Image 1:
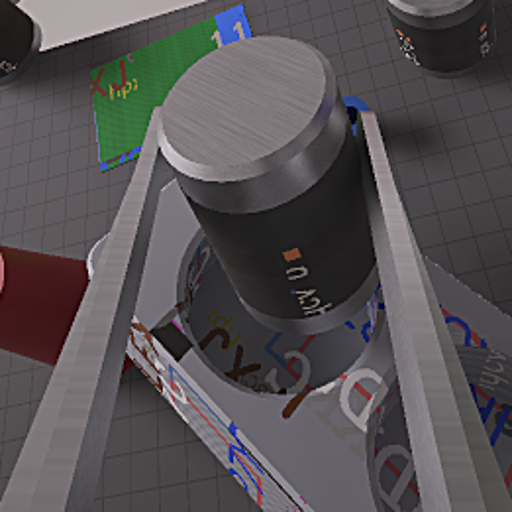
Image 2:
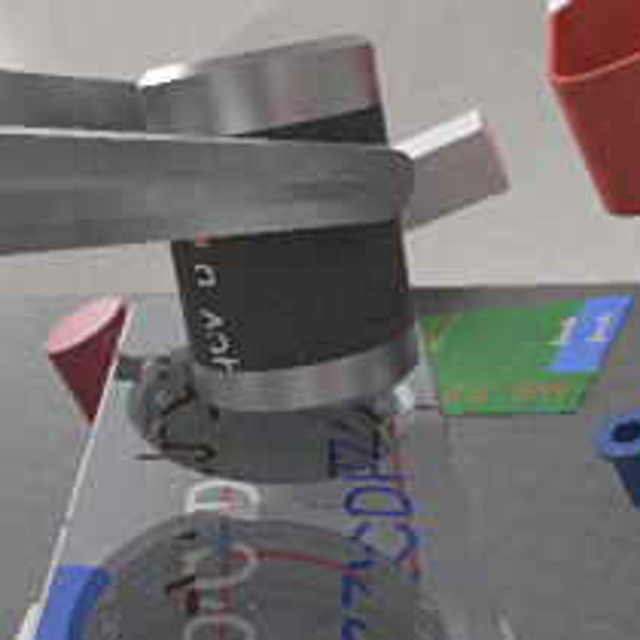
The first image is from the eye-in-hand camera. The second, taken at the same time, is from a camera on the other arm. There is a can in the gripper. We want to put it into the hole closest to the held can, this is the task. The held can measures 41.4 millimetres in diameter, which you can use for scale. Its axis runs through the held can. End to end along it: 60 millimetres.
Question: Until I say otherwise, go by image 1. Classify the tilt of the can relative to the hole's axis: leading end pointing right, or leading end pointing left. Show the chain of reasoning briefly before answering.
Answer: Leading end at [309, 256]
50 mm back along its center line: [255, 125]
If it were straight, that would be at [321, 119]
The difference has a component of 65.4 px left
At about 4.41 px/mm, that's 65.4 / 4.41 = 14.8 mm
Its tail end leans asin(14.8 / 50) = 17° that way, so its leading end points right
=> Right

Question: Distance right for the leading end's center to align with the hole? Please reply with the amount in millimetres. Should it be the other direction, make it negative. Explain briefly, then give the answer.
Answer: Leading end at [309, 256], hole at [281, 281]
Gap along the axis ≈ 6.2 mm
Pushed straight in, it lands at [308, 270]
Its miss has a component of 26.7 px right
Scale that way ≈ 3.77 px/mm
Offset = 26.7 / 3.77 = 7.1 mm
=> -7.1

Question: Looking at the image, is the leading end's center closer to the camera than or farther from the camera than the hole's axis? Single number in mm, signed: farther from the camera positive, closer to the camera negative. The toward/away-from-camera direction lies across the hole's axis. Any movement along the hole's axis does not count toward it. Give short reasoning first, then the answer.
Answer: Image 1: leading end at [309, 256], hole at [281, 281]
Image 2: leading end at [310, 380], hole at [270, 398]
Let g be the gap along the axis, d the offset away from image 1's camera, and s the offset to the right in image 1
s ≈ 7.1 mm
In image 1 it looks 6.4 mm out along the axis: 0.52 g + 0.85 d - 0.03 s = 6.4
In image 2 it looks 3.5 mm out along the axis: 0.85 g + 0.3 d - 0.42 s = 3.5
Solving: g = 6.2 mm, d = 4.0 mm
=> 4.0

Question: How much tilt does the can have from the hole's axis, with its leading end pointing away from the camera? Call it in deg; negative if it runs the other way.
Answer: 2
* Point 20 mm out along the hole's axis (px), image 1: [283, 233]
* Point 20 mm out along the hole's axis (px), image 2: [273, 305]
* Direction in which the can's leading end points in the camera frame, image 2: [0.18, 0.96, 0.21]
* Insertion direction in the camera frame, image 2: [-0.01, 0.90, 0.43]
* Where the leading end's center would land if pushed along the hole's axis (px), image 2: [309, 409]
